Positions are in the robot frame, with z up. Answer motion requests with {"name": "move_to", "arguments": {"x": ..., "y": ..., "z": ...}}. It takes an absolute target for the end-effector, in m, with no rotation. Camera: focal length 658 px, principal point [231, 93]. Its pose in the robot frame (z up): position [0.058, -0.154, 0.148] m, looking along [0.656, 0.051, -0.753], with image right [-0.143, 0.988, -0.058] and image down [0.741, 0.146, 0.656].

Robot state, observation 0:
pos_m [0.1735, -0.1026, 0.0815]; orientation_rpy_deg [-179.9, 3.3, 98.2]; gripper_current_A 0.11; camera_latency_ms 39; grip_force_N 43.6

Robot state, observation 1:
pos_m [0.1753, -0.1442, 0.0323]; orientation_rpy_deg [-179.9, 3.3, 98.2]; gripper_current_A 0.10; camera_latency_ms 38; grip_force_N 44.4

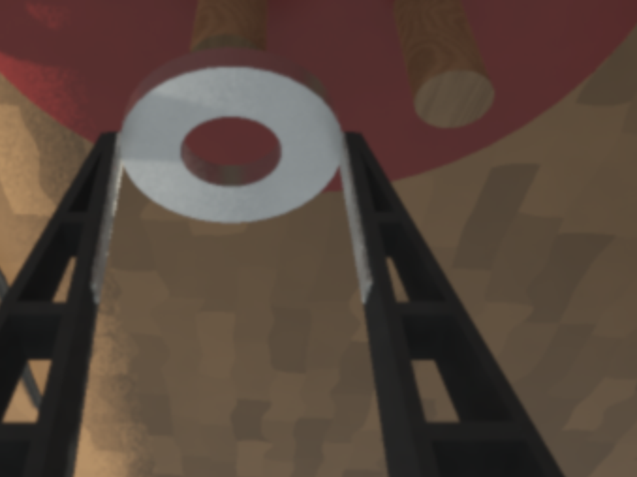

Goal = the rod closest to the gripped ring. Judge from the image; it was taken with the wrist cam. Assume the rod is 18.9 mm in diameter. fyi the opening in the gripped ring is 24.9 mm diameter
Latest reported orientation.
[-179.9, 3.3, 98.2]

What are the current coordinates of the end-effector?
[0.1753, -0.1442, 0.0323]

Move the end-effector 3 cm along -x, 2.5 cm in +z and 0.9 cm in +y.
{"name": "move_to", "arguments": {"x": 0.1453, "y": -0.1352, "z": 0.0573}}

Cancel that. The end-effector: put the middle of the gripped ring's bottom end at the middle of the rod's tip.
{"name": "move_to", "arguments": {"x": 0.1588, "y": -0.1480, "z": 0.0269}}

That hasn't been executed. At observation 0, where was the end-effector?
[0.1735, -0.1026, 0.0815]
